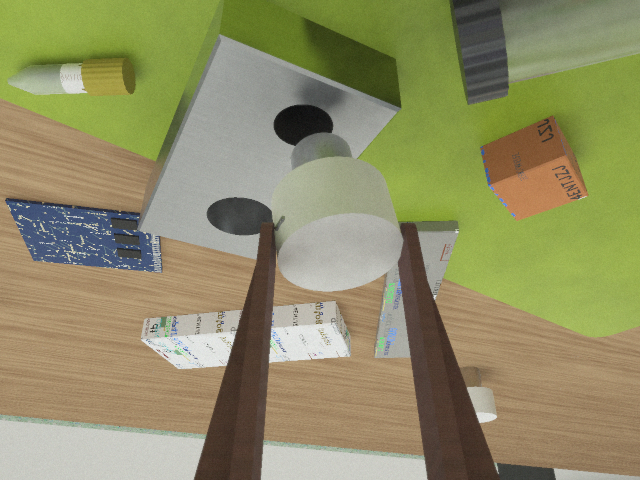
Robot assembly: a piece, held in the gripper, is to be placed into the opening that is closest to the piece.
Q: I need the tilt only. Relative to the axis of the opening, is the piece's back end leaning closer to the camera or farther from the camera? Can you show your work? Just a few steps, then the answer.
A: Tip at [320, 155]
30 mm back along its center line: [335, 229]
If it were straight, that would be at [320, 236]
The difference has a component of 6.5 px closer to the camera
At about 1.97 px/mm, that's 6.5 / 1.97 = 3.3 mm
Its back end leans asin(3.3 / 30) = 6° that way, so its tip points farther from the camera
Answer: closer
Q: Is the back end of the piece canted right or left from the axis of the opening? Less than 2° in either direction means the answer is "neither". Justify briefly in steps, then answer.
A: Tip at [320, 155]
30 mm back along its center line: [335, 229]
If it were straight, that would be at [320, 236]
The difference has a component of 14.4 px right
At about 3.6 px/mm, that's 14.4 / 3.6 = 4.0 mm
Its back end leans asin(4.0 / 30) = 8° that way, so its tip points left
Answer: right
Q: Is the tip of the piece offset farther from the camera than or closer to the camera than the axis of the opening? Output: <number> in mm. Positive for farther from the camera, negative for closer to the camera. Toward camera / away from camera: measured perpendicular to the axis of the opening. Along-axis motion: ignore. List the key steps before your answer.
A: Tip at [320, 155], opening at [303, 126]
Gap along the axis ≈ 12.2 mm
Pushed straight in, it lands at [320, 126]
Its miss has a component of 0.6 px closer to the camera
Scale that way ≈ 2.21 px/mm
Offset = 0.6 / 2.21 = 0.3 mm
Answer: -0.3
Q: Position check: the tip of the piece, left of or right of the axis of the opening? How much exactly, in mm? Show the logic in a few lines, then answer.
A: Tip at [320, 155], opening at [303, 126]
Gap along the axis ≈ 12.2 mm
Pushed straight in, it lands at [320, 126]
Its miss has a component of 17.0 px right
Scale that way ≈ 3.11 px/mm
Offset = 17.0 / 3.11 = 5.5 mm
Answer: 5.5 mm right
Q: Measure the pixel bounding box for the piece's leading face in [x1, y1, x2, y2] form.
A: [291, 132, 348, 175]
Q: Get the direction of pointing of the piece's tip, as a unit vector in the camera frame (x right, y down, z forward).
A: [-0.14, -0.78, 0.62]
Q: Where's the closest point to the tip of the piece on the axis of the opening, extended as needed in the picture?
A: [302, 155]
